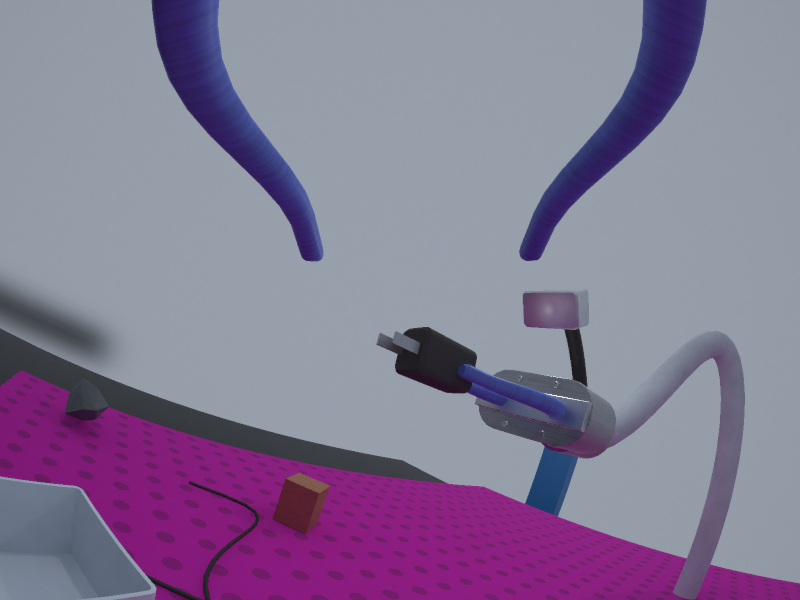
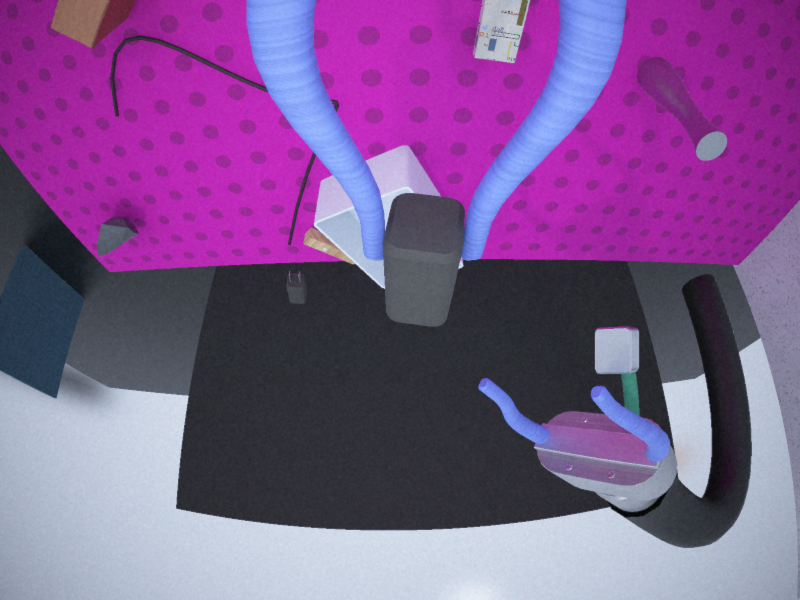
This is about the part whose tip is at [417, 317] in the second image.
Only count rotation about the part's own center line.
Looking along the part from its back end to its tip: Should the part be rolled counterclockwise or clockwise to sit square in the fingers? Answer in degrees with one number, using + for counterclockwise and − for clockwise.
9
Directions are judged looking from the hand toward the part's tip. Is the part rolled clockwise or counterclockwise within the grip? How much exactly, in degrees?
clockwise, 9°
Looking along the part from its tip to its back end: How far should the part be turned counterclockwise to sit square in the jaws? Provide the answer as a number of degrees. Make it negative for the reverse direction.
-9
